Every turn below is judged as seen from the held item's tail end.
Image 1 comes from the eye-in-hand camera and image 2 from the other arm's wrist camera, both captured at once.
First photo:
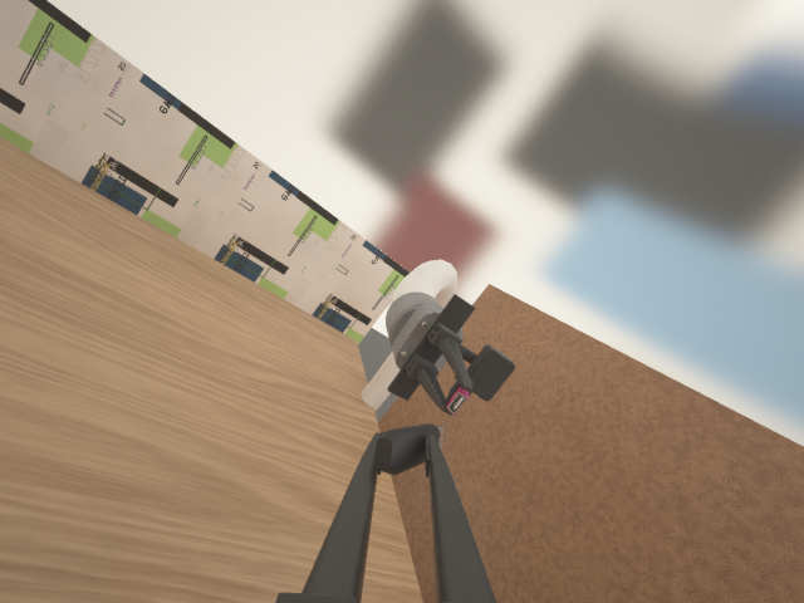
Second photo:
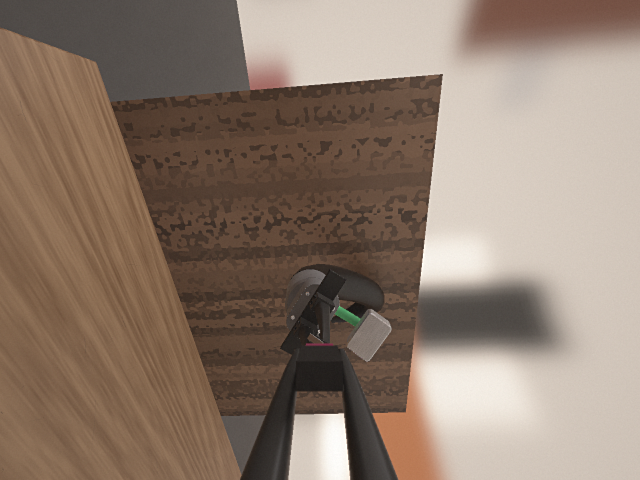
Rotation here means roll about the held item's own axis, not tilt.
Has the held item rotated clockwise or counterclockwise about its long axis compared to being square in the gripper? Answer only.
Clockwise
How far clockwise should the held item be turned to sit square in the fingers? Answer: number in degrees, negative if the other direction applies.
-6.8
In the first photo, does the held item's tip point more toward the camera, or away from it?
Away
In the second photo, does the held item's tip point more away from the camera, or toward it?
Toward
